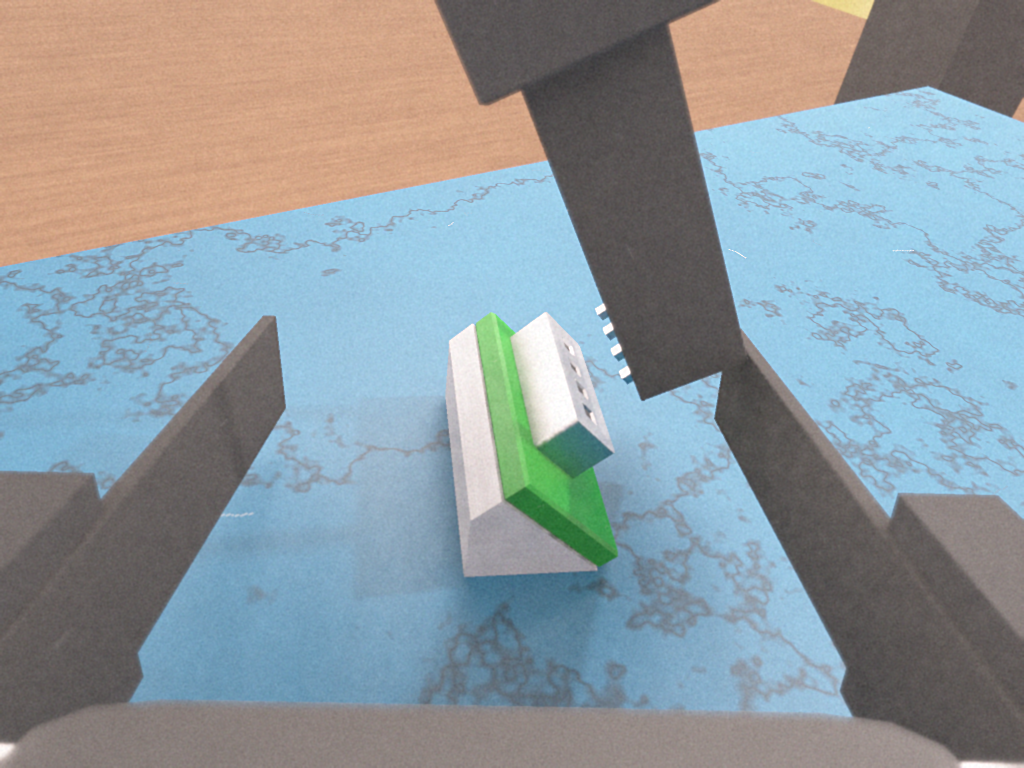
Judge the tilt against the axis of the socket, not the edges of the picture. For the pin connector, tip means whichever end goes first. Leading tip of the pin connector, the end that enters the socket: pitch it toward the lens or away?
Away
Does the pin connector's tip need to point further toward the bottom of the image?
Yes
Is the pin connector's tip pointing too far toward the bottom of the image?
No
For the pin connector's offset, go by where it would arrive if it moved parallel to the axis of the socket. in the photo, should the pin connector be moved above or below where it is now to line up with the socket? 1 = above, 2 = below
2
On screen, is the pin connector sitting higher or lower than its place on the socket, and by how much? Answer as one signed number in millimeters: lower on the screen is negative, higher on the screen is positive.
+2.3 mm
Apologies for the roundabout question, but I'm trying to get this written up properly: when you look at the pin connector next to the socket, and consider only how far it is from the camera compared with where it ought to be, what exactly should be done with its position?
Move it closer to the camera
